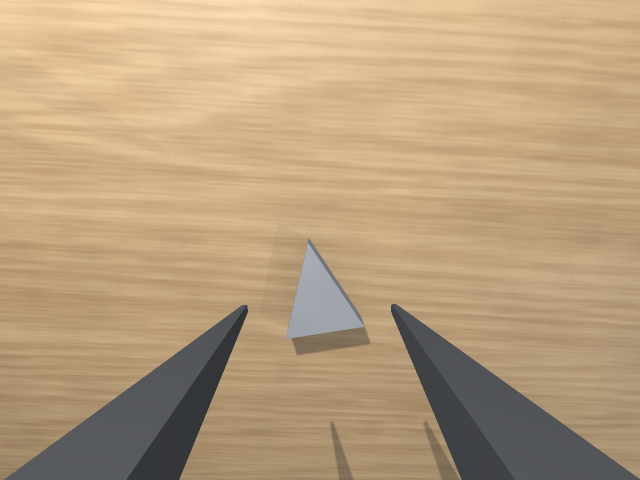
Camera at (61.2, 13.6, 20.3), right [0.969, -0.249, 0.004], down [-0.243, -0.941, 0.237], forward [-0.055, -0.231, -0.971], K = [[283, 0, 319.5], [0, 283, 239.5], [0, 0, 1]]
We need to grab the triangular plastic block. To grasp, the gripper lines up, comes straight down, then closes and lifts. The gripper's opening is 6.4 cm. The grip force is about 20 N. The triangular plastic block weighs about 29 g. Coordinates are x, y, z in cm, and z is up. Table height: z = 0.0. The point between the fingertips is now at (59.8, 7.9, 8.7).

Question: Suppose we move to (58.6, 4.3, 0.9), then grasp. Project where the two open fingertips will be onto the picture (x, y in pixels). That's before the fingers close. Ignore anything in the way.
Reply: (272, 304) and (358, 304)

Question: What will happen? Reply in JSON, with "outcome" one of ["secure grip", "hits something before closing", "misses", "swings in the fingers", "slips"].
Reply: {"outcome": "secure grip"}
